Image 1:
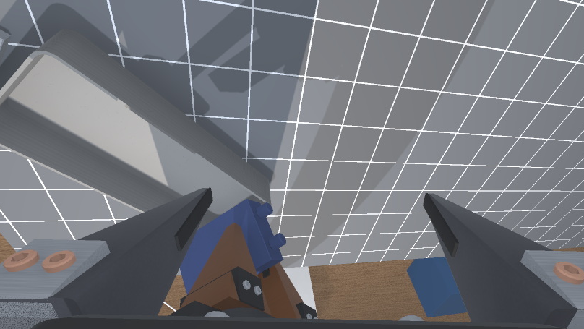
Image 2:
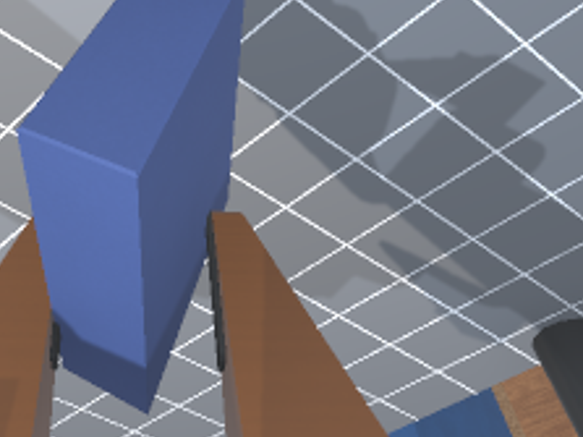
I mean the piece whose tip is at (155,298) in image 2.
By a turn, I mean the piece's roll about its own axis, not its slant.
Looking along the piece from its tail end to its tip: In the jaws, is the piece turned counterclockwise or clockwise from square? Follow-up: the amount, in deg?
clockwise, 25 deg
